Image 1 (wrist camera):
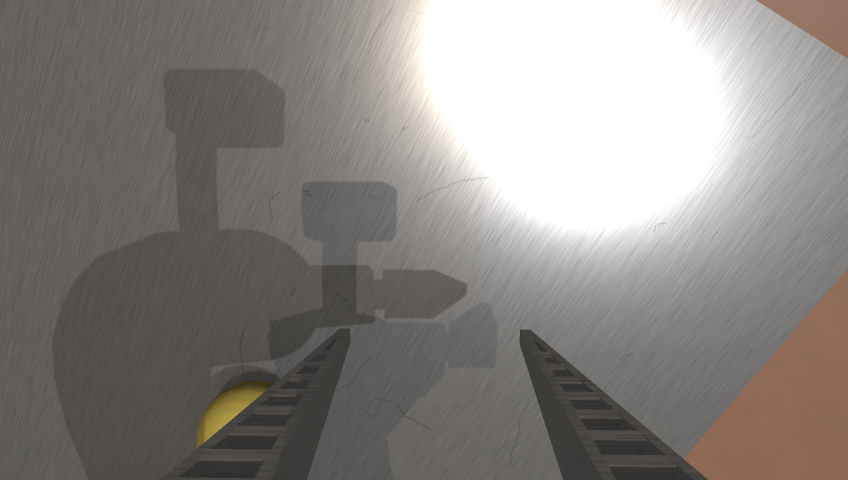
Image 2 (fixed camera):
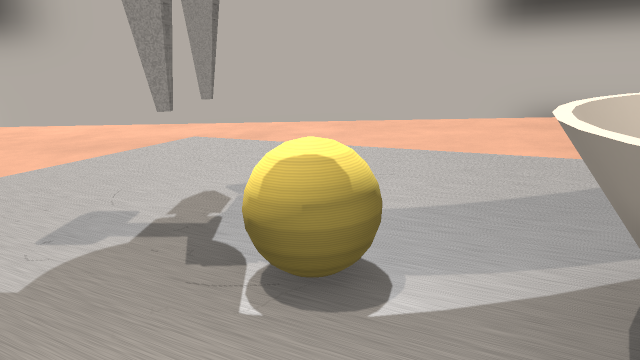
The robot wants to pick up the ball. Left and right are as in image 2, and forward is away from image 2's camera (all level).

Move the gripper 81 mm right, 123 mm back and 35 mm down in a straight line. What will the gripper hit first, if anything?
The ball
